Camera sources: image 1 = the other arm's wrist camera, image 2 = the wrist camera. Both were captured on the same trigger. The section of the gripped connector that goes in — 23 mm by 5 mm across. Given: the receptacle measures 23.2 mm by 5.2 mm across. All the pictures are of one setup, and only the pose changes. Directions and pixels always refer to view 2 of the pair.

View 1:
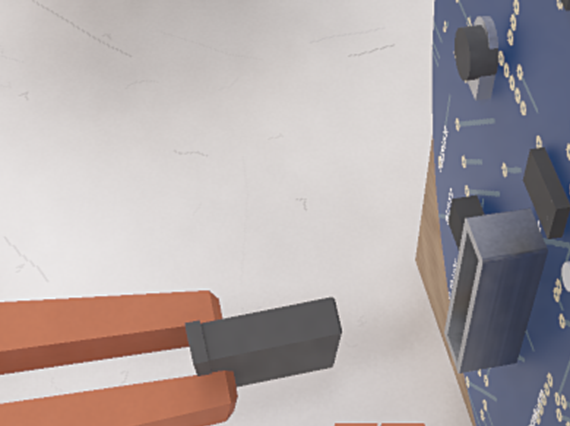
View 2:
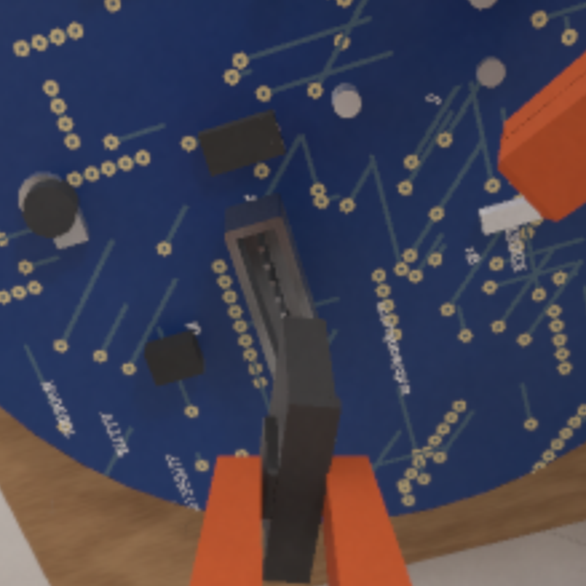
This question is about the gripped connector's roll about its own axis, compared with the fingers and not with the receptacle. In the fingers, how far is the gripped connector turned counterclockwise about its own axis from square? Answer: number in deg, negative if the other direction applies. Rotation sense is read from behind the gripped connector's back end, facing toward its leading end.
-6
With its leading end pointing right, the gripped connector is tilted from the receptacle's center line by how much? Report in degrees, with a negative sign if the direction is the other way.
0
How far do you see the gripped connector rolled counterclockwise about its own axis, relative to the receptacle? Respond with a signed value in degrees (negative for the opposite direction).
-23
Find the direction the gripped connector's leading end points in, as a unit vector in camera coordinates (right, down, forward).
[-0.02, -0.61, 0.80]
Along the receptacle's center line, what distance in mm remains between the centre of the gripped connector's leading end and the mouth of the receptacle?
18.1 mm

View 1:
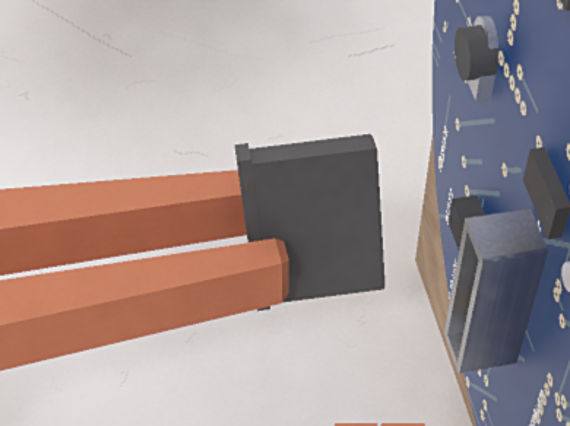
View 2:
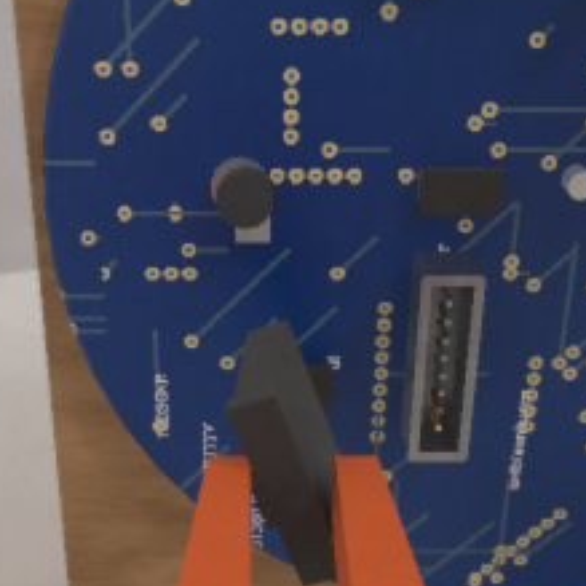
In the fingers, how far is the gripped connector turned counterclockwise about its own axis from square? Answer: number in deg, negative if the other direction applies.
21
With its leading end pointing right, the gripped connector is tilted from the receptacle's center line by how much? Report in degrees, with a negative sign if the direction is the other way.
6
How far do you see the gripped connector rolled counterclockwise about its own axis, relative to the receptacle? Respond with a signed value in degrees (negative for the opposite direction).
20
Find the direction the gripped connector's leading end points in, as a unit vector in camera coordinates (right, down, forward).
[0.09, -0.55, 0.83]
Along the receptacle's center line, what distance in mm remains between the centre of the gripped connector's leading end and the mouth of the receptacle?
7.0 mm

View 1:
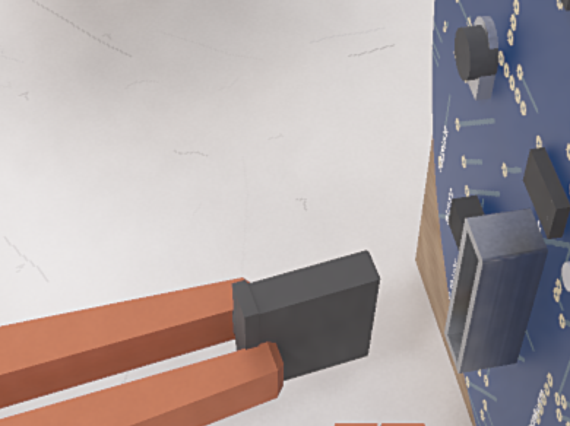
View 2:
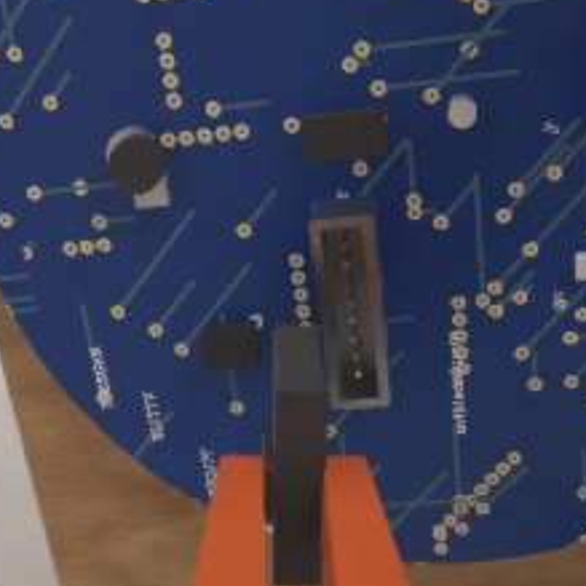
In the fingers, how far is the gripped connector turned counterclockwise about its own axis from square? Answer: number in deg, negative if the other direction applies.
0
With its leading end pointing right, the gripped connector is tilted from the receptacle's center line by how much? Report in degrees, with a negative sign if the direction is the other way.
-7
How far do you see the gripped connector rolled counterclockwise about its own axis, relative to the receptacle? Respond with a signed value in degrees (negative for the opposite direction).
-8
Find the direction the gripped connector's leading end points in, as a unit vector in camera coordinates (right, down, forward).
[0.00, -0.50, 0.87]
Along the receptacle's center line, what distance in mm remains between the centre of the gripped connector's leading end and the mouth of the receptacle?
11.1 mm

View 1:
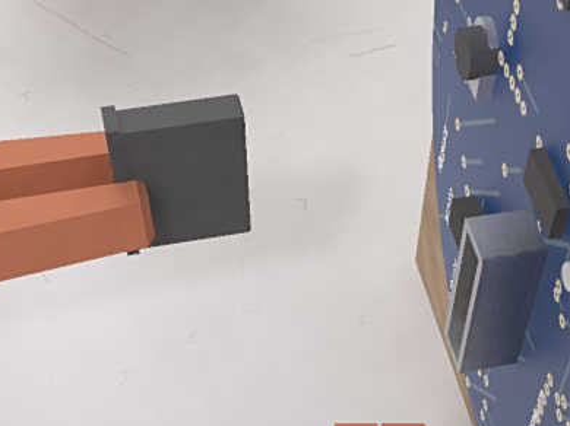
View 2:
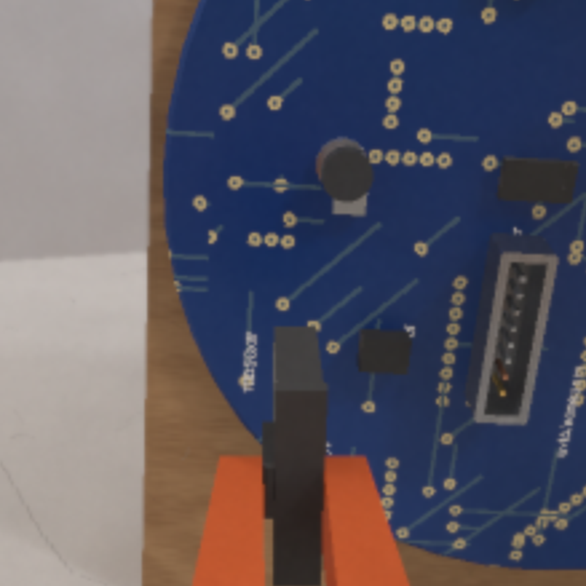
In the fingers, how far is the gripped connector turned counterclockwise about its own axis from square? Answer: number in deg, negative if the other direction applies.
0
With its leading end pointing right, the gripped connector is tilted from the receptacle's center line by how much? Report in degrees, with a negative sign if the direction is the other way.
0
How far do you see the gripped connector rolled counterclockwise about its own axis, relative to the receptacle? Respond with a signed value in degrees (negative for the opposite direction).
3
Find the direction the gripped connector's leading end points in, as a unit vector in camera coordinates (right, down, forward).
[0.00, -0.48, 0.88]
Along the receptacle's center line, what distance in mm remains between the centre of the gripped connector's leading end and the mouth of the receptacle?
24.4 mm

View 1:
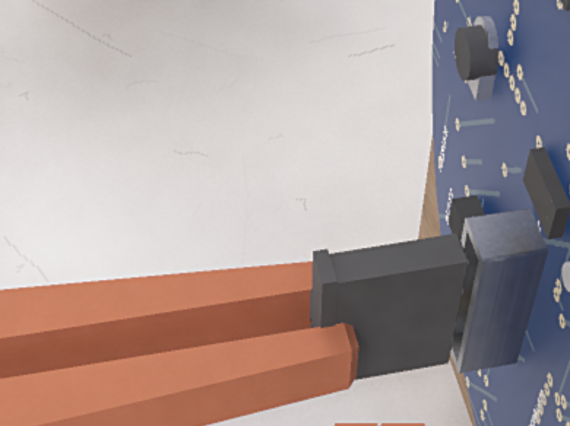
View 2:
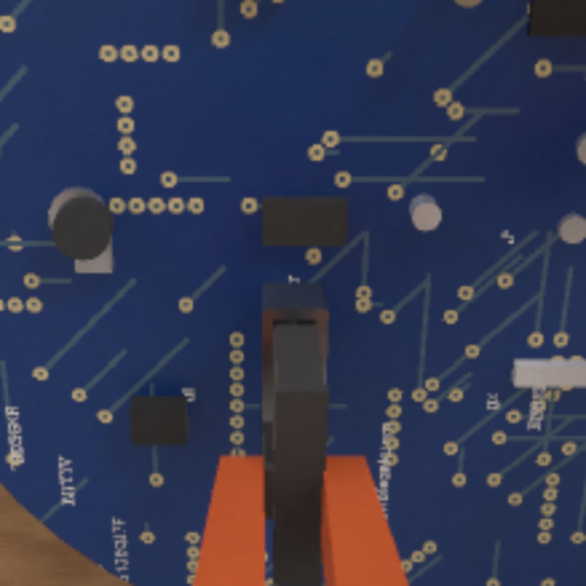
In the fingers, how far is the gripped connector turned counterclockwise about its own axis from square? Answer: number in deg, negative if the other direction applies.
0
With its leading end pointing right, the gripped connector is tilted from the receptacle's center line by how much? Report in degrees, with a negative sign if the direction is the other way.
0
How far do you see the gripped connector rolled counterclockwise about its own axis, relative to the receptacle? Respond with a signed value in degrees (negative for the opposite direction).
0
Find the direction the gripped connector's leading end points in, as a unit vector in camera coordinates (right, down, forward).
[0.00, -0.50, 0.87]
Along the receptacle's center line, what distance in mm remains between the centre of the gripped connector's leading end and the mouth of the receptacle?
1.2 mm
